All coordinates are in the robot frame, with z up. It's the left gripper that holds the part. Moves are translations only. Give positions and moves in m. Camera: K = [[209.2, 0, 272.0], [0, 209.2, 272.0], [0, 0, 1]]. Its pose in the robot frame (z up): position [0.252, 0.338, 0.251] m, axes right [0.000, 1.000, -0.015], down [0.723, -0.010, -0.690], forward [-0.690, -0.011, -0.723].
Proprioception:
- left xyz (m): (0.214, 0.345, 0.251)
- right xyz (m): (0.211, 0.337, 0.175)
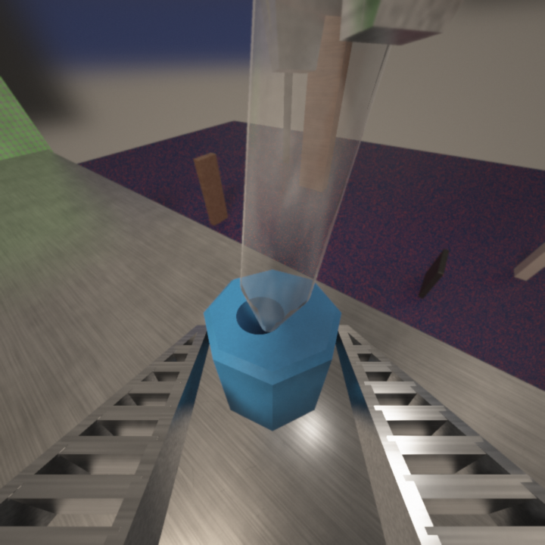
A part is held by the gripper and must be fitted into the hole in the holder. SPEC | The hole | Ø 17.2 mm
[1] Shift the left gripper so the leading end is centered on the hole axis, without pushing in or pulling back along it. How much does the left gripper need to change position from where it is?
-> (-0.013, -0.003, -0.002)
